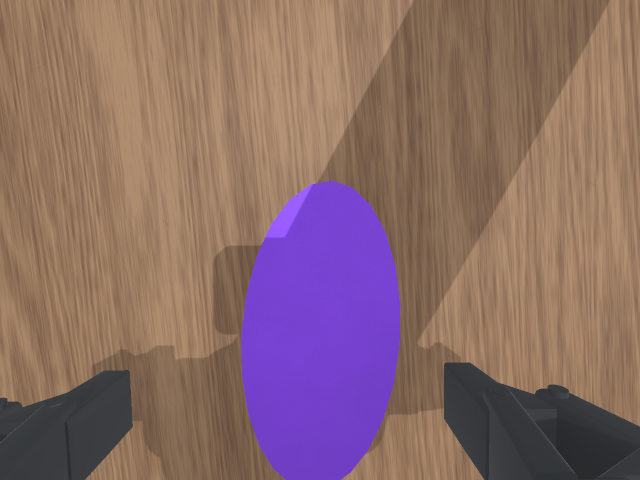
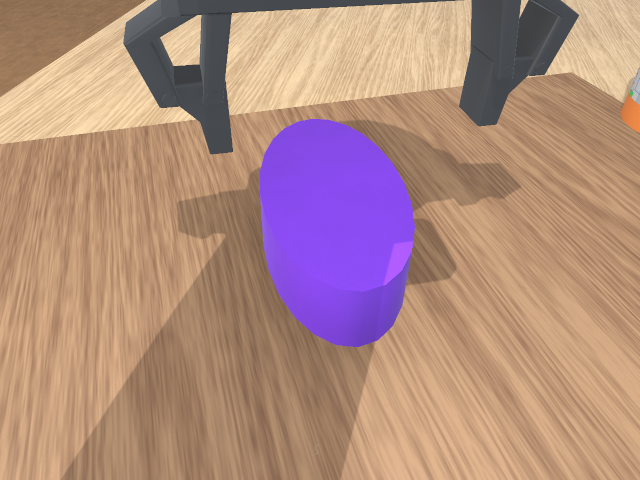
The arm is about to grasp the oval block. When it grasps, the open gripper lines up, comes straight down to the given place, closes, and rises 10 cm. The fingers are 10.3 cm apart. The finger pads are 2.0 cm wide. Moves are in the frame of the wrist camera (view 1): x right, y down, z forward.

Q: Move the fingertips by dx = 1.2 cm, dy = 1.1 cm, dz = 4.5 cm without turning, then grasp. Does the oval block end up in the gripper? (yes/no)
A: yes
